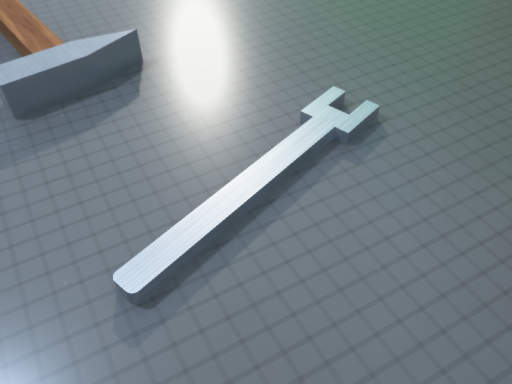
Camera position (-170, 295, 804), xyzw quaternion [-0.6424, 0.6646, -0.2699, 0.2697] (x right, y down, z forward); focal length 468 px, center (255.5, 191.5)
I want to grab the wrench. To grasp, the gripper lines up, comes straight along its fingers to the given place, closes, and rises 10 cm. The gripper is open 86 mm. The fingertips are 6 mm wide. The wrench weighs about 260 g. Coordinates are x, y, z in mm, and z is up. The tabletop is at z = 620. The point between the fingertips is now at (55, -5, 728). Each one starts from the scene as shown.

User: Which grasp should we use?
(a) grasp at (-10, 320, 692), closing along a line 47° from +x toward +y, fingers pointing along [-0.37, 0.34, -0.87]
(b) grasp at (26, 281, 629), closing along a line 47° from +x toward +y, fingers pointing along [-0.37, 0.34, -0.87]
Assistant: (b)
